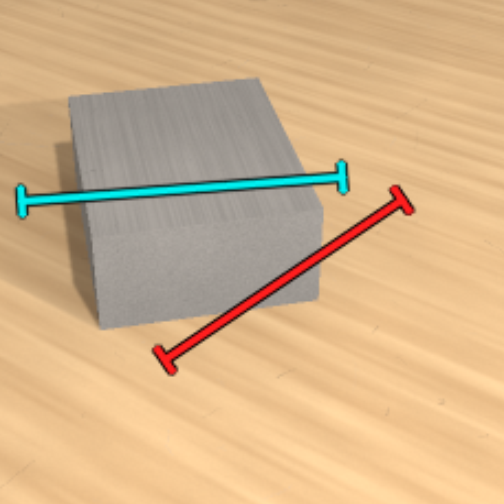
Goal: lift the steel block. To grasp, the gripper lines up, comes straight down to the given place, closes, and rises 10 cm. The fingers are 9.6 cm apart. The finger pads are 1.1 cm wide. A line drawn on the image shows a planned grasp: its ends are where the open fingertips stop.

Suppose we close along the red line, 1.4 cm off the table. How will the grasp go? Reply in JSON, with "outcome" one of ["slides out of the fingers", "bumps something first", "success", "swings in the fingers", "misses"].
{"outcome": "slides out of the fingers"}
